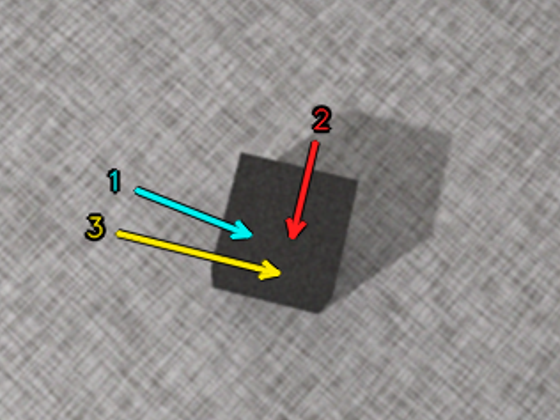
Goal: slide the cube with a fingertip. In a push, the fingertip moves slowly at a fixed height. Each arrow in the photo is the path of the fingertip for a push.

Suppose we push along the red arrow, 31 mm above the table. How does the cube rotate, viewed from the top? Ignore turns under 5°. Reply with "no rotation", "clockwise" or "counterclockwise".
clockwise
